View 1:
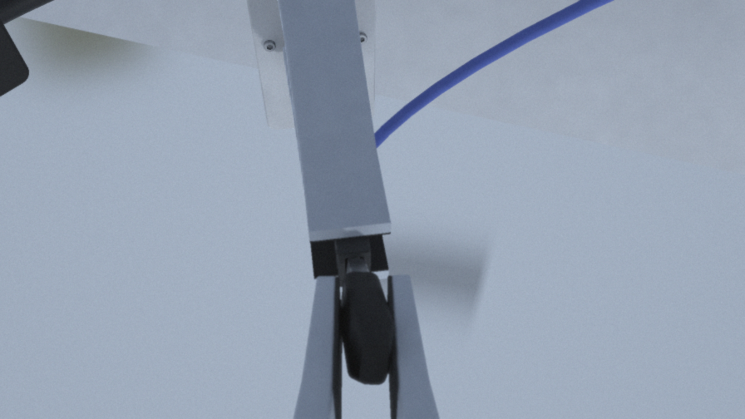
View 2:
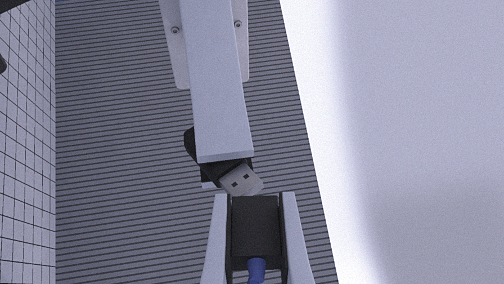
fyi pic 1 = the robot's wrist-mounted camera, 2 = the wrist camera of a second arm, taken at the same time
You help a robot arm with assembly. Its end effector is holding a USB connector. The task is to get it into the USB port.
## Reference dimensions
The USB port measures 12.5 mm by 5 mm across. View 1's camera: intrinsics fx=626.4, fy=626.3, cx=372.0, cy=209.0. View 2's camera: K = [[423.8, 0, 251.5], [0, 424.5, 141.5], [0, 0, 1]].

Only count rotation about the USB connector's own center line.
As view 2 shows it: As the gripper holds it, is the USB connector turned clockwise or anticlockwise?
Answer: anticlockwise
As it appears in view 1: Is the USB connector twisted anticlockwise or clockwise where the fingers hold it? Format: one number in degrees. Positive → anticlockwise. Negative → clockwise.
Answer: -7
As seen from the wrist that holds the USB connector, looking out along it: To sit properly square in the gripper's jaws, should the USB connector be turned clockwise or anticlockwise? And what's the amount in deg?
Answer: 7° anticlockwise
